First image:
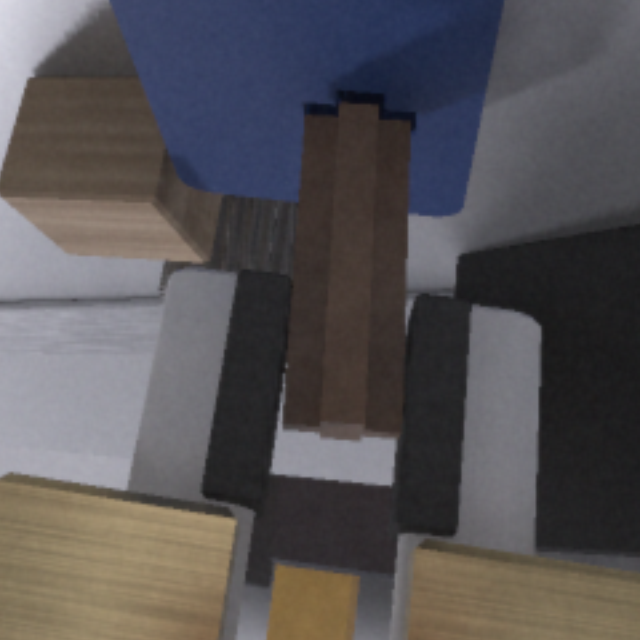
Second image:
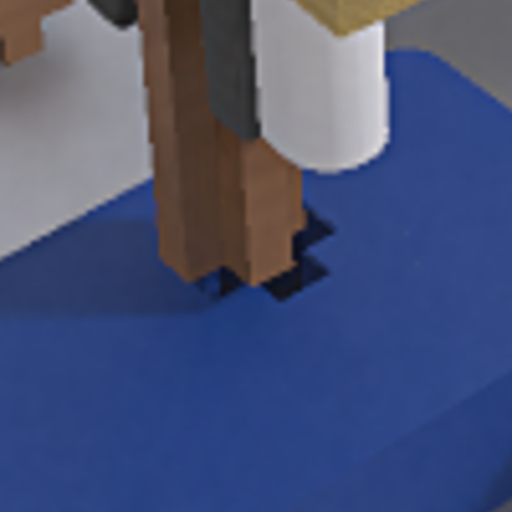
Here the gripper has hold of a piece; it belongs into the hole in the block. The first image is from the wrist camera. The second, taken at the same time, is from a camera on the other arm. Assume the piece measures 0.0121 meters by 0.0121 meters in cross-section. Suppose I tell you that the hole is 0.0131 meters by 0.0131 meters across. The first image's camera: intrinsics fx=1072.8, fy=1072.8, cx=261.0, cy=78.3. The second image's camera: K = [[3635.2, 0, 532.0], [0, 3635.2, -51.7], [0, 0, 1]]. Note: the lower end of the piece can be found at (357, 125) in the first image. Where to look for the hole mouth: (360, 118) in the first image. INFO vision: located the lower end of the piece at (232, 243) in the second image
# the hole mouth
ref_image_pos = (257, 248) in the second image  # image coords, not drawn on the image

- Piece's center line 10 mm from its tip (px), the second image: (225, 150)
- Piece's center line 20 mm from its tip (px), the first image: (348, 294)
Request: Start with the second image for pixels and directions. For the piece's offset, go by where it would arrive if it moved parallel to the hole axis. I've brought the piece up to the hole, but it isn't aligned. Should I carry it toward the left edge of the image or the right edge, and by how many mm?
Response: The right edge, 2 mm
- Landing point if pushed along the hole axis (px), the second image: (234, 262)
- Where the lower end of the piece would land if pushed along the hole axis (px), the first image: (359, 108)
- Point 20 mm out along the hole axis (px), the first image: (341, 279)
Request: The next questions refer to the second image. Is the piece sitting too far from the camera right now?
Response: No
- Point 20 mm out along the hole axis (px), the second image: (243, 71)
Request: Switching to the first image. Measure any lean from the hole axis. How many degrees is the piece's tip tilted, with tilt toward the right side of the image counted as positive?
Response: -4°
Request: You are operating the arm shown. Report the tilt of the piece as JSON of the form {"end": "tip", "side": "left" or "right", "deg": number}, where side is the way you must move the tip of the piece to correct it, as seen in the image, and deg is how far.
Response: {"end": "tip", "side": "right", "deg": 4}
